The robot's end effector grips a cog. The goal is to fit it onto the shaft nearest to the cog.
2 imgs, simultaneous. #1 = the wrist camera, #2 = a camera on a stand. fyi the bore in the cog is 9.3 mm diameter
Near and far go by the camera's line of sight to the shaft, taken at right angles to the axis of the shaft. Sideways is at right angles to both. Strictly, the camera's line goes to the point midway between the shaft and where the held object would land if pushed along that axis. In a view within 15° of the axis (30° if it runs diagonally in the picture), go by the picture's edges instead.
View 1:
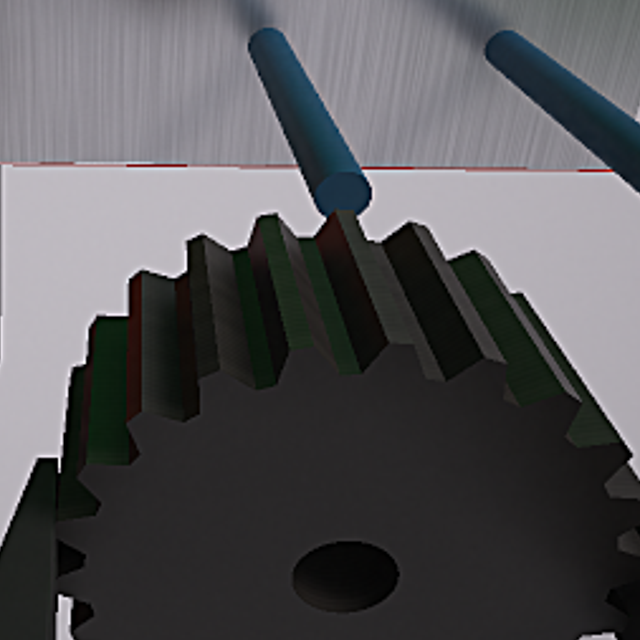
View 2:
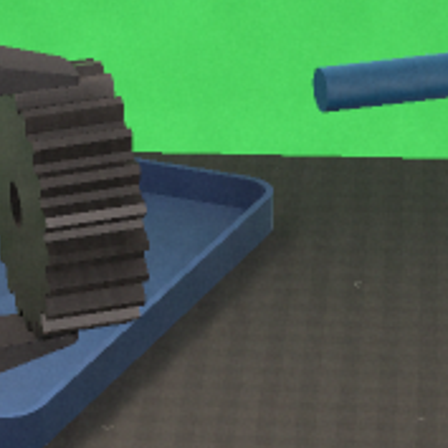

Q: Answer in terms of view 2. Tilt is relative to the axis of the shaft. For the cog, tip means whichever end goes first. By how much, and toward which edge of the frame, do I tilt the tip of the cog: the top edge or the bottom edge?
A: 1.7° toward the bottom edge
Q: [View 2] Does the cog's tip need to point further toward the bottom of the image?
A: Yes
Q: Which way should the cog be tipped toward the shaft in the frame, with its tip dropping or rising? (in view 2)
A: dropping
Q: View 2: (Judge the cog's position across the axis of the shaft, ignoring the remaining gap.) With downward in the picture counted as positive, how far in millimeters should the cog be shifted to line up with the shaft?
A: -15 mm
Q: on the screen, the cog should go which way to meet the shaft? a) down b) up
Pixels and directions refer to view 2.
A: b
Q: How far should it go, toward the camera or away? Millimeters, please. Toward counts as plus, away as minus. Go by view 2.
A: +4 mm
